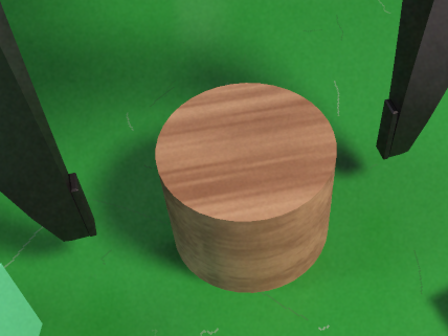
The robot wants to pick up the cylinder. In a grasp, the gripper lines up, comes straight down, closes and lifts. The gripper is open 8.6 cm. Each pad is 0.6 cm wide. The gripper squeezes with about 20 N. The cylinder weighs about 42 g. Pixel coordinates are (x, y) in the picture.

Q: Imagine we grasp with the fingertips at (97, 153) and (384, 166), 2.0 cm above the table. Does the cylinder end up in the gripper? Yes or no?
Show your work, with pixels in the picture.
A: Way in: clear.
The fingers overlap it by 1.8 cm from their tips.
Width at the pads: 4.6 cm
Once gripped, the pads press on it about 15° from head-on.
Weight: about 42 g
Center of mass: (249, 187), 0.9 cm horizontally from the middle of where it's gripped
The pads can hold that.
Answer: Yes
